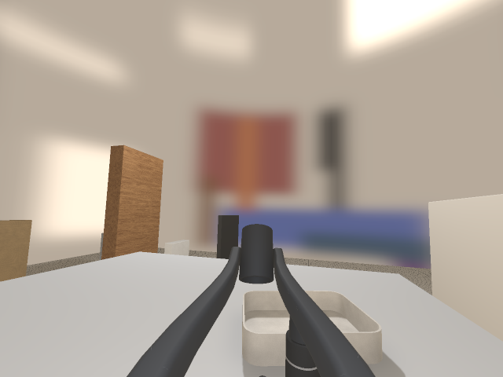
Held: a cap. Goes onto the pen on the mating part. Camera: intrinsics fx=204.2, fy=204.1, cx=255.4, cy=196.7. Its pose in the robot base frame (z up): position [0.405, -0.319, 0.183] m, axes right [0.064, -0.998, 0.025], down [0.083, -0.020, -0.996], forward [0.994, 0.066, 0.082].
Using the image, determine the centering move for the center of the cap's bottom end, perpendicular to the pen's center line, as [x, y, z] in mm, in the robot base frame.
[-3.4, -26.2, 0.0]
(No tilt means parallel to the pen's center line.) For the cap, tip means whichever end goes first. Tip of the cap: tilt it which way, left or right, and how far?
3° to the left
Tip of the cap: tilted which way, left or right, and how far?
3° to the right
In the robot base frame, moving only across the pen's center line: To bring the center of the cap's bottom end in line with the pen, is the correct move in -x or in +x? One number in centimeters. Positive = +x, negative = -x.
-0.34
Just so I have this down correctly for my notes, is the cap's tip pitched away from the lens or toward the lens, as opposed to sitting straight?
Toward
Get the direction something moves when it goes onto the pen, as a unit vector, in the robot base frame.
[0.00, 0.00, -1.00]
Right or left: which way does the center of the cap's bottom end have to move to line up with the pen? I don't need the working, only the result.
Right
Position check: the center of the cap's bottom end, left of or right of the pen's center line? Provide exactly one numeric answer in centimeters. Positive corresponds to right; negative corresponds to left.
-2.64
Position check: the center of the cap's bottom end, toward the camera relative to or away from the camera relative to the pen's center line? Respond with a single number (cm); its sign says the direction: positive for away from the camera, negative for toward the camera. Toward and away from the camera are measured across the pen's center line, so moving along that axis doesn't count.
0.20
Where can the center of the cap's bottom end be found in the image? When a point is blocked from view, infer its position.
[256, 280]
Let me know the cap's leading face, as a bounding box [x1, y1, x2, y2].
[238, 276, 273, 284]
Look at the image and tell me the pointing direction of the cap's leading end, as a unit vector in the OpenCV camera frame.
[-0.02, 0.83, -0.56]
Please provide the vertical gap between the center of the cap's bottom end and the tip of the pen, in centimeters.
0.56 cm
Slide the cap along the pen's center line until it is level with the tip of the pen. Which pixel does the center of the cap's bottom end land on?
[256, 290]
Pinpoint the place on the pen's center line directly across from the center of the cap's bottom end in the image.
[303, 284]
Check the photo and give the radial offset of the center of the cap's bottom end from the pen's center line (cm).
2.65 cm
